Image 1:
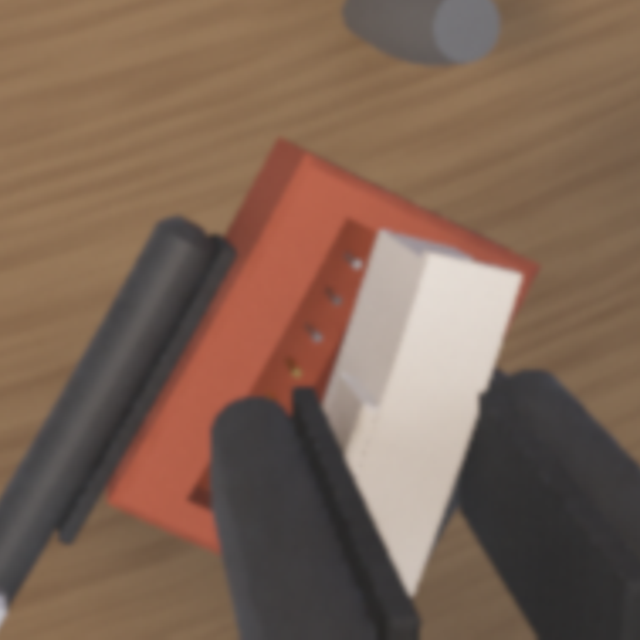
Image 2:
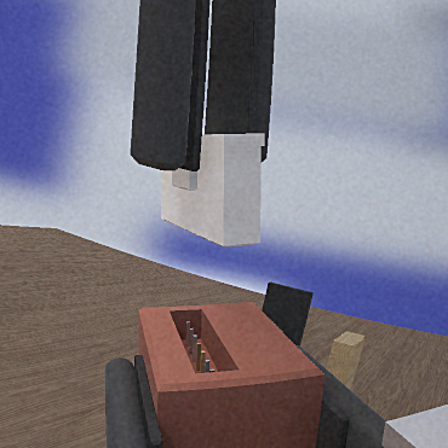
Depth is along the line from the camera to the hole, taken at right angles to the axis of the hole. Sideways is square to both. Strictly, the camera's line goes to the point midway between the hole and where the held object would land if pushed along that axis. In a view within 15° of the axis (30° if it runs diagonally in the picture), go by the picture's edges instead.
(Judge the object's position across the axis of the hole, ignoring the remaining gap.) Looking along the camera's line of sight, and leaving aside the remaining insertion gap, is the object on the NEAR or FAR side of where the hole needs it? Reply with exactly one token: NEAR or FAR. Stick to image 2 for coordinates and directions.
FAR
